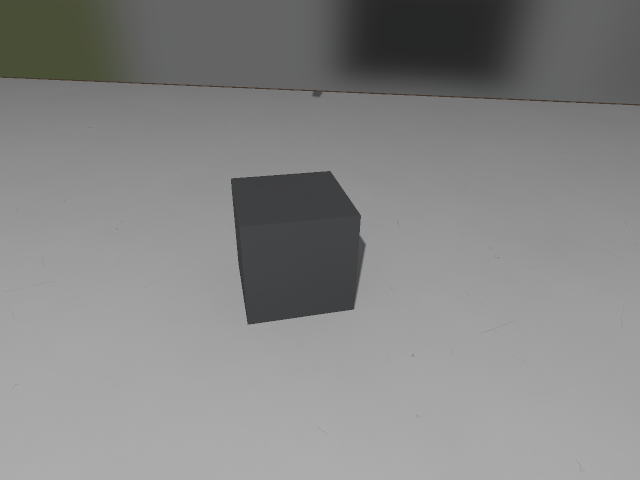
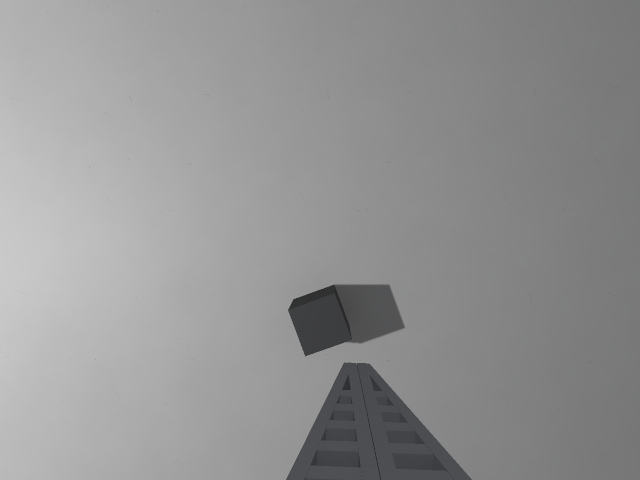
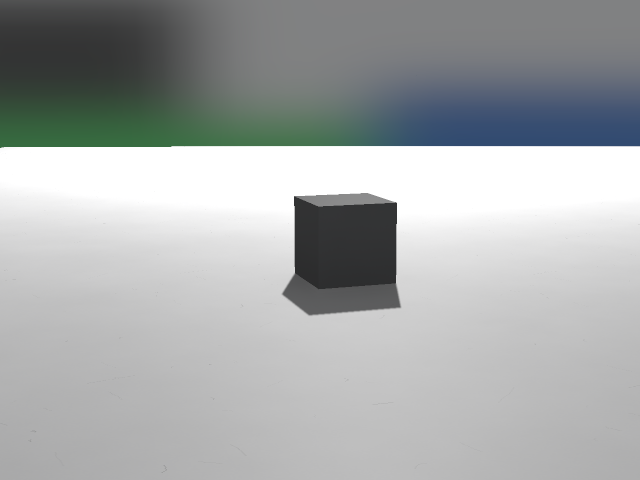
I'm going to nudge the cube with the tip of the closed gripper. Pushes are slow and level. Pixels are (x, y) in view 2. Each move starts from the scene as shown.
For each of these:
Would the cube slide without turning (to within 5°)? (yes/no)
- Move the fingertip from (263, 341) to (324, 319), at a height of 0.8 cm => no
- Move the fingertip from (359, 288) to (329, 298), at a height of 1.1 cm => no
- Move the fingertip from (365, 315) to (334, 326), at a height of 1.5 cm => no
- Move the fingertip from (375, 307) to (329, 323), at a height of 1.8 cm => no
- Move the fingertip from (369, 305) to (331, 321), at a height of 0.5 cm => no
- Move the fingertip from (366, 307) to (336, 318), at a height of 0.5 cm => no
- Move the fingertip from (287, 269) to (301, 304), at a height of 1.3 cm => no
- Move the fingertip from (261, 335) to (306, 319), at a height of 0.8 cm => yes
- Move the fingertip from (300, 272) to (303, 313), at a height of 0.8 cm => no
